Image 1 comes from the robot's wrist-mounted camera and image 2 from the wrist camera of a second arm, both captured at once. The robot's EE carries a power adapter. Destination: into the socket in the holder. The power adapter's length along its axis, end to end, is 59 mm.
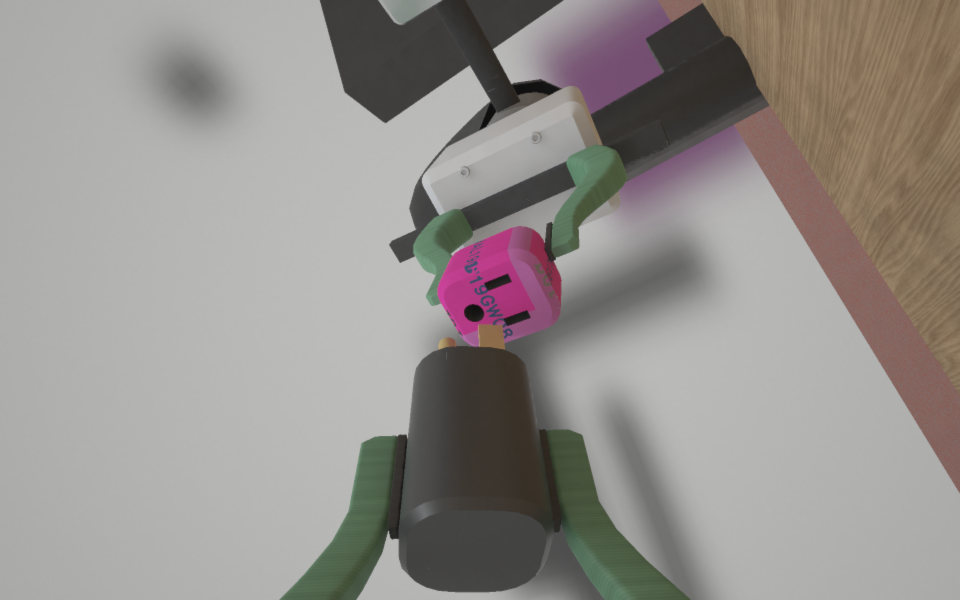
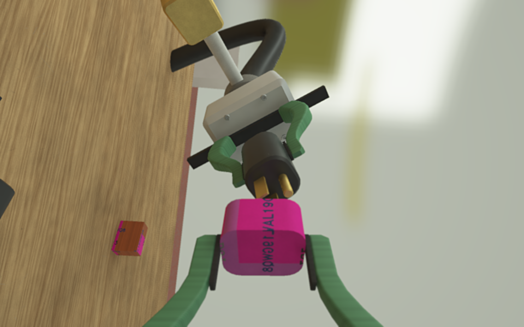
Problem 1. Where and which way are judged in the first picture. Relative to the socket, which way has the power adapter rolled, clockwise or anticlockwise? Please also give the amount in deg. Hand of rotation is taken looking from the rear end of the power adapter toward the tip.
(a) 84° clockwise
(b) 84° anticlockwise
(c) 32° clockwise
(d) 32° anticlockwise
c
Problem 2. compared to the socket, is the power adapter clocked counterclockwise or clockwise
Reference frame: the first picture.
clockwise
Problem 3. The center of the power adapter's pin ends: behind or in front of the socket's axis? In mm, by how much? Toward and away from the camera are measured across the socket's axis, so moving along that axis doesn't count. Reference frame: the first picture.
5.0 mm behind
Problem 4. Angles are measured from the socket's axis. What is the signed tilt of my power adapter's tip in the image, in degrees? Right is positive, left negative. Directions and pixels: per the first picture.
-12°
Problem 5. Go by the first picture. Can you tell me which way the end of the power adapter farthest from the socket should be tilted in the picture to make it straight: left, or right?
Left
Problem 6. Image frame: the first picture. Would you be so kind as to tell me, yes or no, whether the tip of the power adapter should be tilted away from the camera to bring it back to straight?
Yes
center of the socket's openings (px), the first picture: [491, 306]
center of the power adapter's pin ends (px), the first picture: [469, 343]
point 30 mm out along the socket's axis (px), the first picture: [475, 367]
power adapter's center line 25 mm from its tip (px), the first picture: [471, 412]
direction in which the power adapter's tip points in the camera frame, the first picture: [-0.04, -0.55, 0.83]
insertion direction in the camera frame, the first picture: [0.15, -0.47, 0.87]
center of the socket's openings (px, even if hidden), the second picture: [266, 218]
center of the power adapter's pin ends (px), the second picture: [278, 200]
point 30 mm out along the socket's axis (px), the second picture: [266, 177]
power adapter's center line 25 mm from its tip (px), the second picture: [271, 176]
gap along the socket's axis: 13.9 mm
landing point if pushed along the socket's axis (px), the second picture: [279, 220]
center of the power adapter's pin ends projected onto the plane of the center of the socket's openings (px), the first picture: [477, 317]
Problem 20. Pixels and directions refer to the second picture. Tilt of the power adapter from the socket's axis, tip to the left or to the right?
right
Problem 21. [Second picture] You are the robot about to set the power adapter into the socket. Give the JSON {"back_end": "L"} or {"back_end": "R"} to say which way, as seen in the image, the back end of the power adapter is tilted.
{"back_end": "L"}
